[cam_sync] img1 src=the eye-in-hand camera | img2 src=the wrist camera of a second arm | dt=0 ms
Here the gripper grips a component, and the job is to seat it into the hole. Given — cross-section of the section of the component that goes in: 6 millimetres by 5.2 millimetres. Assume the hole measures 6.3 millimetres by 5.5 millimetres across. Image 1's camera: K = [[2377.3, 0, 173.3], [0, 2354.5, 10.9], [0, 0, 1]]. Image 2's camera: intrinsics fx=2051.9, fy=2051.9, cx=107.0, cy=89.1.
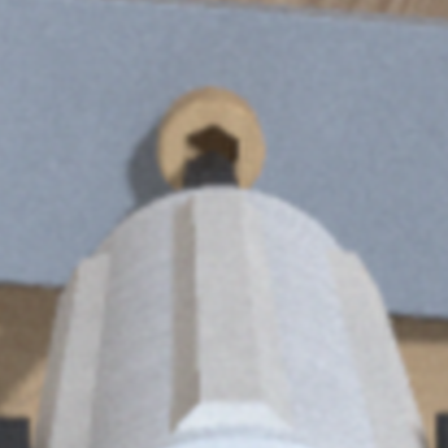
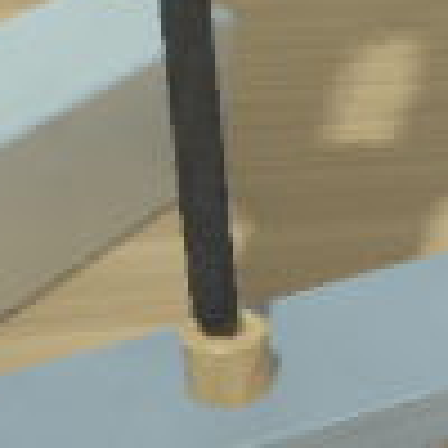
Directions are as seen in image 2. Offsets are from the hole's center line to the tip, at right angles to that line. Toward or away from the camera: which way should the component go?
Toward the camera

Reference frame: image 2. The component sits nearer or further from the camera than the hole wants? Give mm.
Further, 2.3 mm.

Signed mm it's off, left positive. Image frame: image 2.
0.8 mm

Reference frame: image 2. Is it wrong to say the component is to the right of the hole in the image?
Yes

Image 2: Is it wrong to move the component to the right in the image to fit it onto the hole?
No
